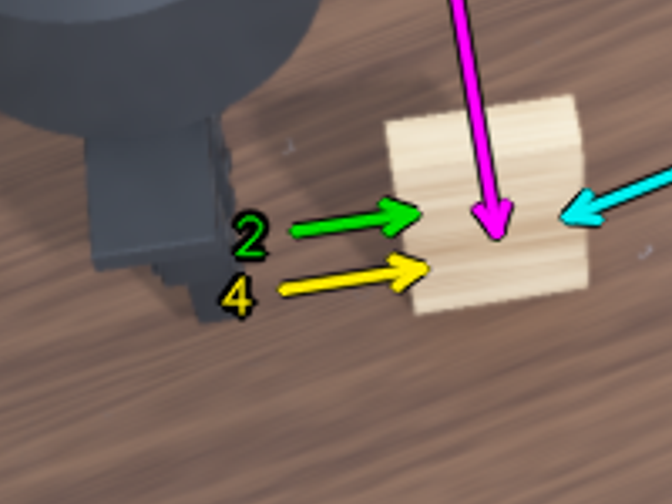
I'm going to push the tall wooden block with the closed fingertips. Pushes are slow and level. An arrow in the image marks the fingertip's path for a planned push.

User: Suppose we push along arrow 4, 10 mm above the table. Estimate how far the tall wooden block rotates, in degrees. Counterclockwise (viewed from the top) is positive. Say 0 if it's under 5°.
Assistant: 0
